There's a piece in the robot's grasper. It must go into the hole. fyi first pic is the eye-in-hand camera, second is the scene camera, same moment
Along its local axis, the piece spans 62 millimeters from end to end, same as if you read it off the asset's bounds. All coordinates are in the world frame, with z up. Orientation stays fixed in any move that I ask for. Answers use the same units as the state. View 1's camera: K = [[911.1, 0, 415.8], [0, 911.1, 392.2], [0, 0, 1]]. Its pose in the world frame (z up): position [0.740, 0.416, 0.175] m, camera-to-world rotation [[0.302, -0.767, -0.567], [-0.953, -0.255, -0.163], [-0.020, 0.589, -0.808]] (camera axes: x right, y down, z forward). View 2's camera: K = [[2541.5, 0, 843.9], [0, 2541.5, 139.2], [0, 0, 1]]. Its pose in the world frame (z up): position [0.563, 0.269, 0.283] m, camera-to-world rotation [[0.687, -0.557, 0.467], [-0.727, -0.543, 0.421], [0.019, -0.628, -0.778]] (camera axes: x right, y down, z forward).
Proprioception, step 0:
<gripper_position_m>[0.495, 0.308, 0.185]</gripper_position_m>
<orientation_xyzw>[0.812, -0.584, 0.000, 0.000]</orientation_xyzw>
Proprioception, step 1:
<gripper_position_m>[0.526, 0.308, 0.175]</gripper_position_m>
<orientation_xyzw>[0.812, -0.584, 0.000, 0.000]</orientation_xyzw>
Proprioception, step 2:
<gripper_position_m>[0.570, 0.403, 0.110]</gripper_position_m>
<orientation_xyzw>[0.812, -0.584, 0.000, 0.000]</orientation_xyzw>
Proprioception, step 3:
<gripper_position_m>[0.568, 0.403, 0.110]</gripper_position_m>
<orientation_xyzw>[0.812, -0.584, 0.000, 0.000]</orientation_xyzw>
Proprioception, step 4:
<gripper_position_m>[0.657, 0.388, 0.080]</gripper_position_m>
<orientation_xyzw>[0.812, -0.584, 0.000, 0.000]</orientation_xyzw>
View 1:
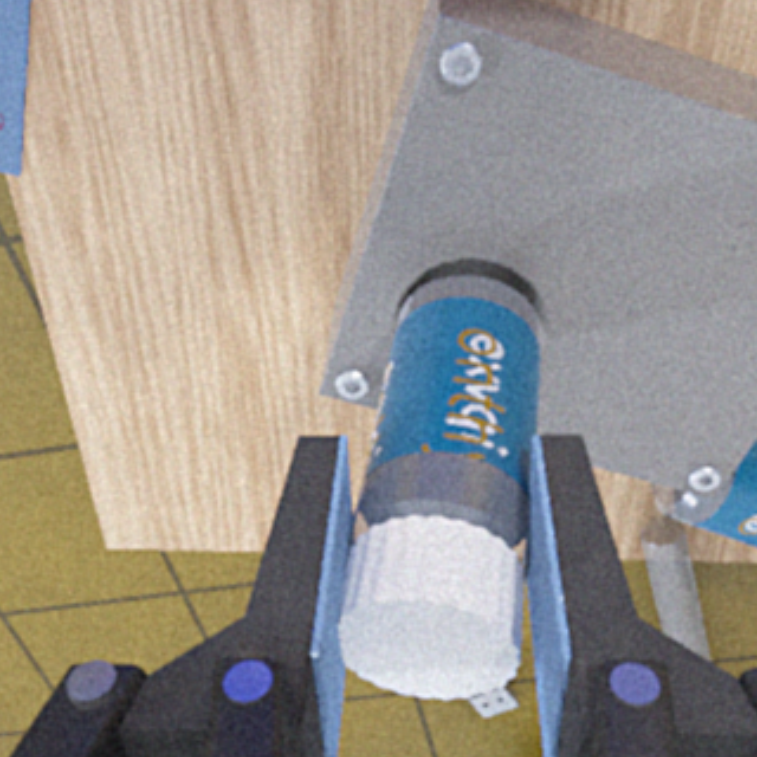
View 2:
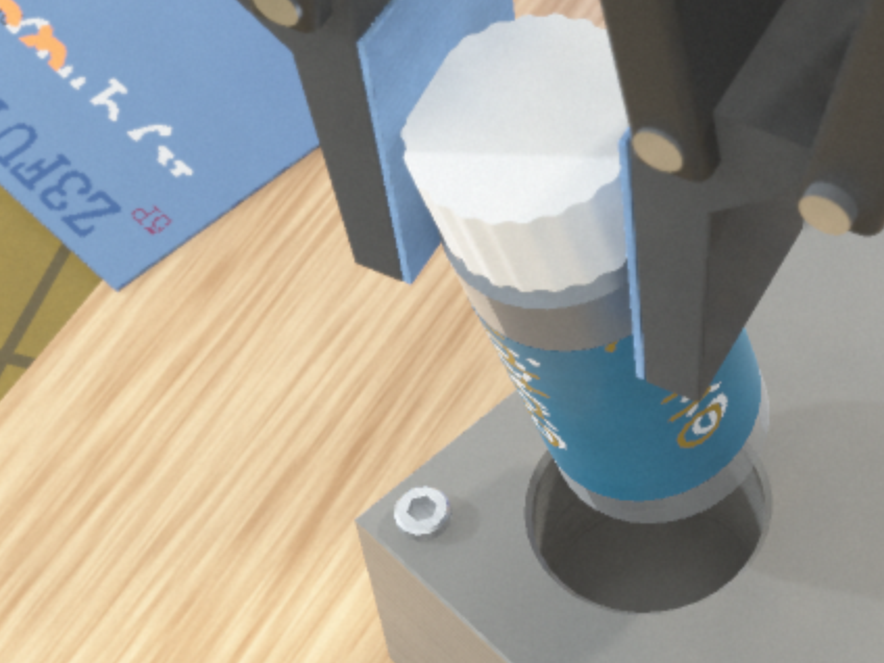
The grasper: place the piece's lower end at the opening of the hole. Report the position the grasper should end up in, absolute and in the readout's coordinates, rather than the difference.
[0.652, 0.386, 0.072]
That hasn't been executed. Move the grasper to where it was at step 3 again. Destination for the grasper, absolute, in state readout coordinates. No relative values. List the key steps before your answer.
Now at [0.657, 0.388, 0.080]
Move by [-0.089, 0.015, 0.030]
x: 0.657 - 0.089 = 0.568
y: 0.388 + 0.015 = 0.403
z: 0.080 + 0.030 = 0.110
Answer: [0.568, 0.403, 0.110]
